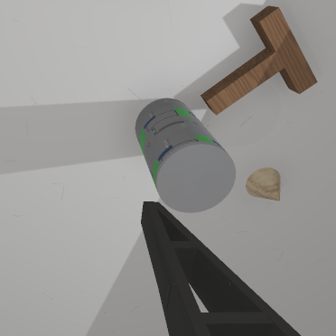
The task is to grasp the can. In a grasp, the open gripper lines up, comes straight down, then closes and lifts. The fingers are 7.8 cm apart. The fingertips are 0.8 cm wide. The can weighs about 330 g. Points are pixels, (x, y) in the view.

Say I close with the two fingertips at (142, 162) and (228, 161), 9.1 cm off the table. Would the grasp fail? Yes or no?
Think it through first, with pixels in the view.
Way in: clear.
The fingers overlap it by 3.1 cm from their tips.
Width at the pads: 6.5 cm
Once gripped, the pads press on it head-on.
Weight: about 330 g
Center of mass: (177, 149), 0.2 cm horizontally from the middle of where it's gripped
The pads can hold that.
Answer: No
